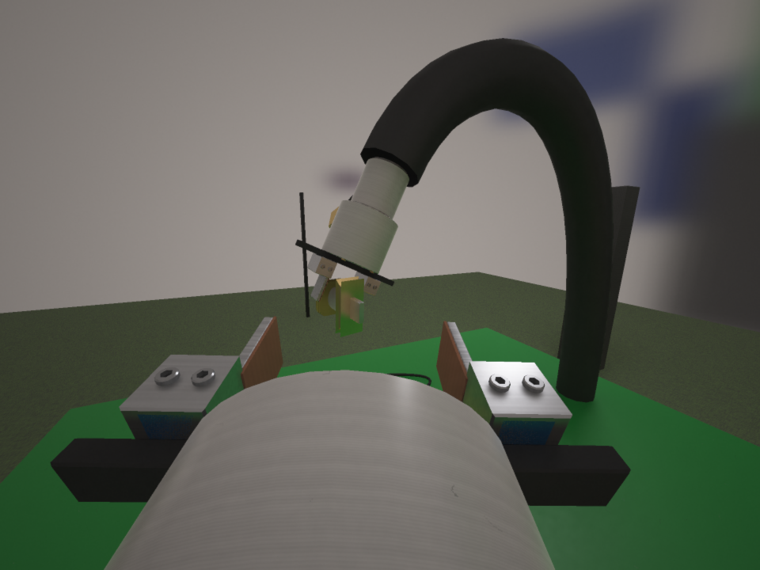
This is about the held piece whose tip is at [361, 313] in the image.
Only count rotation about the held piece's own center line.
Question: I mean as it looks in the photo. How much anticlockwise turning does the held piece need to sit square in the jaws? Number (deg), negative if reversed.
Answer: -25
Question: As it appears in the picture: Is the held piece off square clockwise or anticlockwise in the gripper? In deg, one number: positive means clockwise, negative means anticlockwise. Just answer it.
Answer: -25
